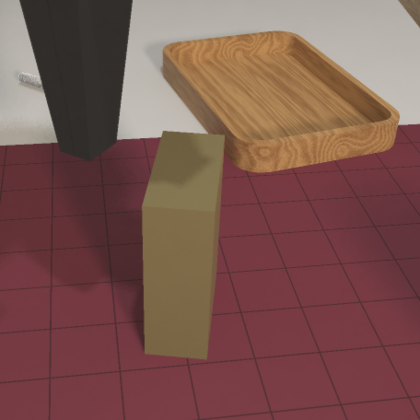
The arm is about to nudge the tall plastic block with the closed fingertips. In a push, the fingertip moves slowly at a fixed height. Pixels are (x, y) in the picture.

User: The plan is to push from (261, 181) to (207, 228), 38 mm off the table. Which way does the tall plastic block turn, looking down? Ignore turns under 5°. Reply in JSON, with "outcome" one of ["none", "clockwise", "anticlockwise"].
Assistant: {"outcome": "none"}
